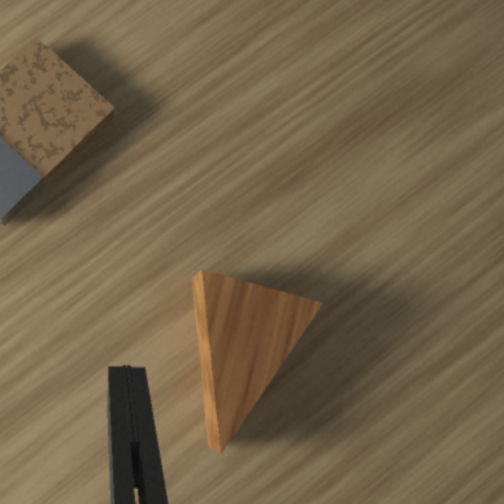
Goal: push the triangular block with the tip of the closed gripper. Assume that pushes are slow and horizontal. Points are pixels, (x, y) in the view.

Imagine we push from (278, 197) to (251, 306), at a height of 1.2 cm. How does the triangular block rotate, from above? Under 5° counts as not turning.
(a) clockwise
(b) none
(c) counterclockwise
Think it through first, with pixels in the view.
In the view, it goes mostly down.
The center of mass is at (241, 342).
The push's line passes through the center of mass.
Pushing down, through the center of mass, slides it with almost no turn.
Answer: b
